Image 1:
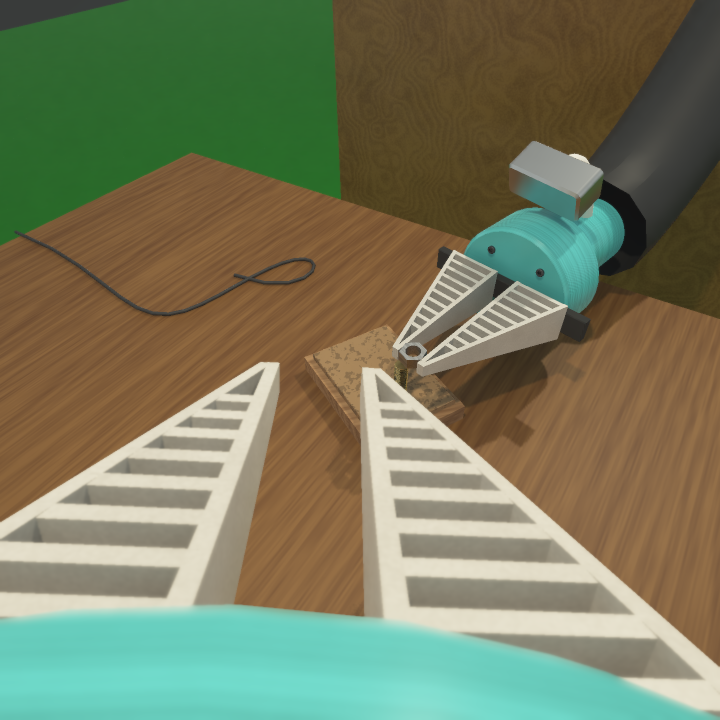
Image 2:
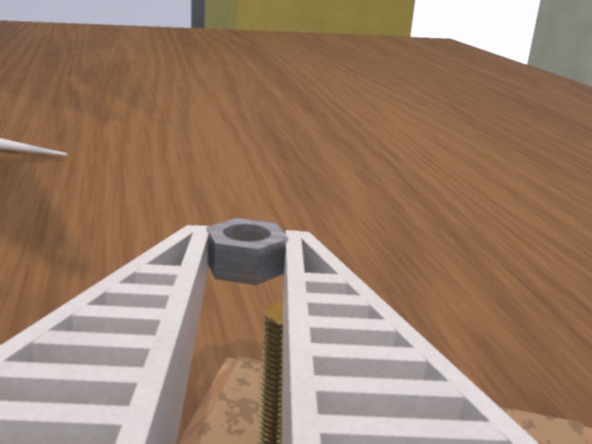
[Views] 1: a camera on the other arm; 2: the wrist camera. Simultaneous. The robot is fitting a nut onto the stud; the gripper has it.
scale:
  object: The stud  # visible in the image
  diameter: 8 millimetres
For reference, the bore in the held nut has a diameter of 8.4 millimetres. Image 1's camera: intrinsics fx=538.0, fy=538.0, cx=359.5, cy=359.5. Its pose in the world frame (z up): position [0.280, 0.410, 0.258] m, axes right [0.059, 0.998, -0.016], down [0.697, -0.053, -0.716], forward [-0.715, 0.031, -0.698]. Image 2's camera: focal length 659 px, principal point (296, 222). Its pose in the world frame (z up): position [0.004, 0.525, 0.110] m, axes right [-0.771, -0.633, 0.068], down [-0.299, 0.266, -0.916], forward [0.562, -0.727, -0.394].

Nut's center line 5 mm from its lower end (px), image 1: (413, 353)
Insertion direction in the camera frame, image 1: [0.02, 0.72, 0.70]
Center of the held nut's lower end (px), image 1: (412, 359)
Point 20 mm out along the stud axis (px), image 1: (402, 337)
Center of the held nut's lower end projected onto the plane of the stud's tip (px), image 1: (412, 371)
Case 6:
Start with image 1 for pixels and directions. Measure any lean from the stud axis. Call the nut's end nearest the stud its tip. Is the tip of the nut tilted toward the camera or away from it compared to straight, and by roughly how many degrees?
Away from the camera, 2°
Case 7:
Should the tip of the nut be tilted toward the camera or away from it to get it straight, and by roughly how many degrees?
Toward the camera, 2°
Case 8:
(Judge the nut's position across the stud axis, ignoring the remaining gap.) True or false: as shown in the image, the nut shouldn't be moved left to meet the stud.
False
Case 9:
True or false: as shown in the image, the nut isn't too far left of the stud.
True
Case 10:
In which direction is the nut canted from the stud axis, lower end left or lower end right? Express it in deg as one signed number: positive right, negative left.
+2
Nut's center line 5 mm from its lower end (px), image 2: (246, 242)
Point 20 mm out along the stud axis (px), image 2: (293, 211)
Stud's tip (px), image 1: (401, 364)
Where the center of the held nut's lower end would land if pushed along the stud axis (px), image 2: (243, 310)
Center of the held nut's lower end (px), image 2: (245, 268)
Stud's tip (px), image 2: (286, 312)
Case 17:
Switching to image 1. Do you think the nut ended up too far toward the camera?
Yes
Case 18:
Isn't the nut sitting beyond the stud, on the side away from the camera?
No
